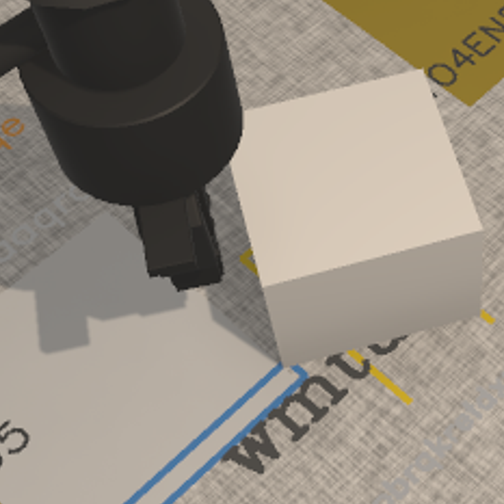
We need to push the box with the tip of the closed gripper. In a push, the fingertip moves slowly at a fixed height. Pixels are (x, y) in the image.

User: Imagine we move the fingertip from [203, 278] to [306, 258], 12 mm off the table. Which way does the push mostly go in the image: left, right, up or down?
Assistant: right

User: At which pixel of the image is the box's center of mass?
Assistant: [352, 218]

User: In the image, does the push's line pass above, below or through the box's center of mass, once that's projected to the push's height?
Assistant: Through it

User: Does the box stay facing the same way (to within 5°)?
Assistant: Yes
